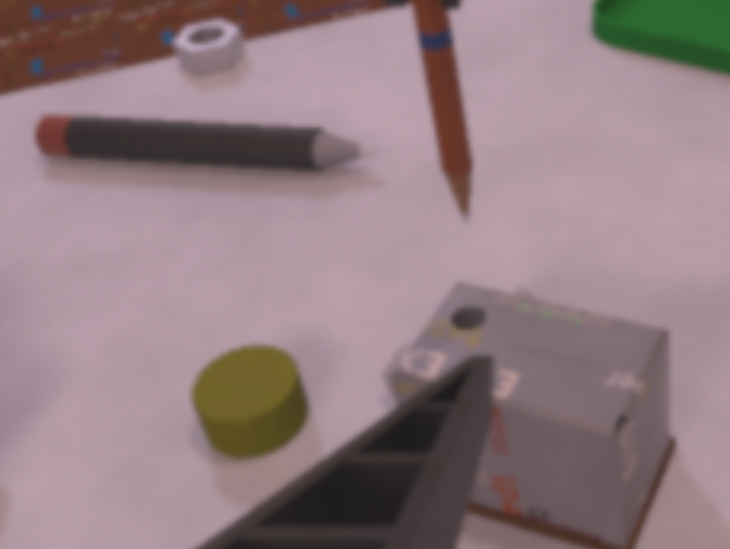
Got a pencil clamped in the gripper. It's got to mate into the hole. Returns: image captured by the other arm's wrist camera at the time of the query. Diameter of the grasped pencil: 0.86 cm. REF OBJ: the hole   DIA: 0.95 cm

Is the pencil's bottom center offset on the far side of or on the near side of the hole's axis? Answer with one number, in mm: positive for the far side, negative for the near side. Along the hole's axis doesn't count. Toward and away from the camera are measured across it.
-1.2
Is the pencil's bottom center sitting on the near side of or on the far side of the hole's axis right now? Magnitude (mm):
Near side, 1.2 mm
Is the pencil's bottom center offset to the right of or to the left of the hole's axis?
Right
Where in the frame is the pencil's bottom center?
[466, 222]
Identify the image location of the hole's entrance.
[468, 318]
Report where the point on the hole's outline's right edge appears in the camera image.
[486, 315]
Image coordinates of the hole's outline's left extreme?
[450, 321]
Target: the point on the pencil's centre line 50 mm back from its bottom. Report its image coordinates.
[436, 45]
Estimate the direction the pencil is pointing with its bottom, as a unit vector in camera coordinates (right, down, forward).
[0.05, 0.79, 0.61]
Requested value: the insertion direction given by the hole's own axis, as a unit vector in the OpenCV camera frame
[0.04, 0.79, 0.62]
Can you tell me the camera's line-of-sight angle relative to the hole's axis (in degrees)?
47 deg
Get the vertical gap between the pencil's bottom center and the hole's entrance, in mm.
33.0 mm
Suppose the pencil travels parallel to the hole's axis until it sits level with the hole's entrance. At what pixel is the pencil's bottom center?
[481, 319]
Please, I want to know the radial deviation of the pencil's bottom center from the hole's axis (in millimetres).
3.6 mm
